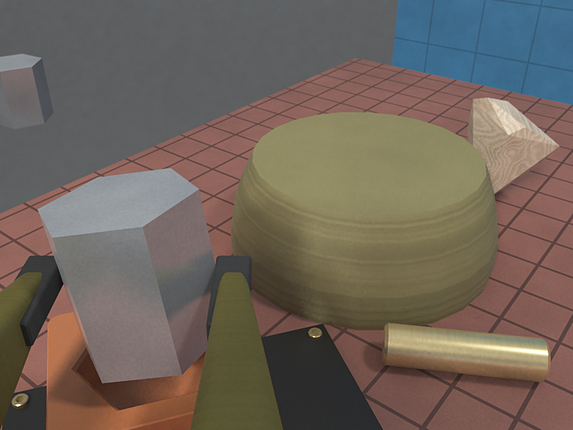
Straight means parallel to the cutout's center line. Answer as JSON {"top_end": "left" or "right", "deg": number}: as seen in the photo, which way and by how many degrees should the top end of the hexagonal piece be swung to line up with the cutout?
{"top_end": "right", "deg": 6}
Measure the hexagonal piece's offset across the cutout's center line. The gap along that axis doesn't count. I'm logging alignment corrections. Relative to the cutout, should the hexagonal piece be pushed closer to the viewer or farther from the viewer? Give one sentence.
It should be pushed farther from the viewer.
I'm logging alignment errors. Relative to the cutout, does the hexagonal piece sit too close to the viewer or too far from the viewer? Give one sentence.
It sits too close to the viewer.
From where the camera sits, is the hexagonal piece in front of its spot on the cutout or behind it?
in front
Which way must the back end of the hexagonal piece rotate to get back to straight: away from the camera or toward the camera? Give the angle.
Toward the camera, 8°
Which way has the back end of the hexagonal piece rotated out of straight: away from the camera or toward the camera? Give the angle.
Away from the camera, 8°
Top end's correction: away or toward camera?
toward
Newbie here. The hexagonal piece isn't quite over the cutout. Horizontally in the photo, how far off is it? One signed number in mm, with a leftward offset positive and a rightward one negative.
-2.4 mm
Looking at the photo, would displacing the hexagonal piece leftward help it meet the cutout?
Yes
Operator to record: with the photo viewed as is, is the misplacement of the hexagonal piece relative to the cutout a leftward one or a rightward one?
Rightward
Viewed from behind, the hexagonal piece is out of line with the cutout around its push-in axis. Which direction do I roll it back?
Counterclockwise
